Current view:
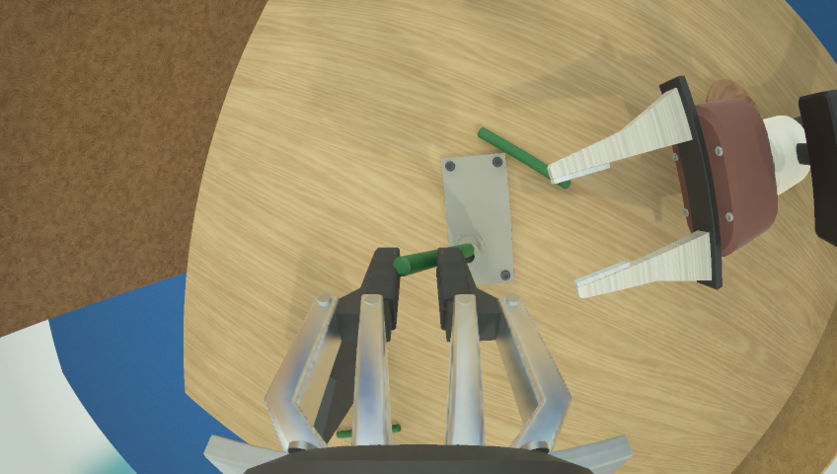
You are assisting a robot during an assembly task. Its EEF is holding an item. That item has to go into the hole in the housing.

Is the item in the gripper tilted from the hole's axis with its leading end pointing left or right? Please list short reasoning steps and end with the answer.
Leading end at (468,249)
50 mm back along its center line: (423,261)
If it were straight, that would be at (463,273)
The difference has a component of 41.0 px left
At about 2.51 px/mm, that's 41.0 / 2.51 = 16.3 mm
Its tail end leans asin(16.3 / 50) = 19° that way, so its leading end points right
Answer: right

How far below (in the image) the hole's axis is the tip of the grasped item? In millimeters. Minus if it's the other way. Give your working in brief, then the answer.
Leading end at (468,249), hole at (467,256)
Gap along the axis ≈ 1.4 mm
Pushed straight in, it lands at (468,249)
Its miss has a component of 7.4 px up in the image
Scale that way ≈ 1.79 px/mm
Offset = 7.4 / 1.79 = 4.1 mm
Answer: -4.1

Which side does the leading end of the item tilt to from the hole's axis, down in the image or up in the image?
down
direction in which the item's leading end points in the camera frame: [0.50, -0.06, 0.86]
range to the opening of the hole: 17.5 cm
